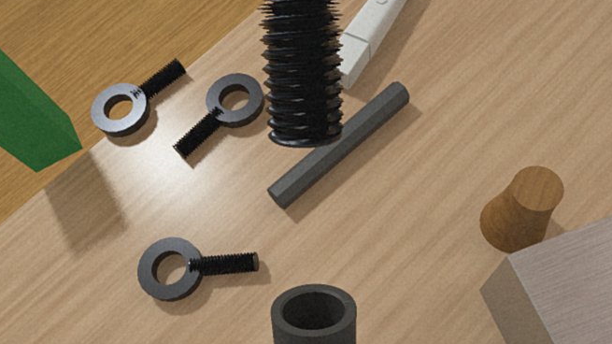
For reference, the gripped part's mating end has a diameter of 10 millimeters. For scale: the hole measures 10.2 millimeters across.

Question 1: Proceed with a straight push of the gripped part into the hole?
Yes. It's lined up and straight, so guide it straight in.
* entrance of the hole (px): (313, 308)
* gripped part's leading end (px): (306, 137)
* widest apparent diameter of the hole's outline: 63 px
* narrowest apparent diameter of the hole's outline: 38 px
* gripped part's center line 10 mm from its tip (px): (302, 54)
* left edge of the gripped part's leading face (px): (269, 138)
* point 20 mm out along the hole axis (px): (308, 193)
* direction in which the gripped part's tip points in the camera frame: [0.02, 0.85, 0.53]
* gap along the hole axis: 27.9 mm
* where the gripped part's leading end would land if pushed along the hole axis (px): (313, 308)
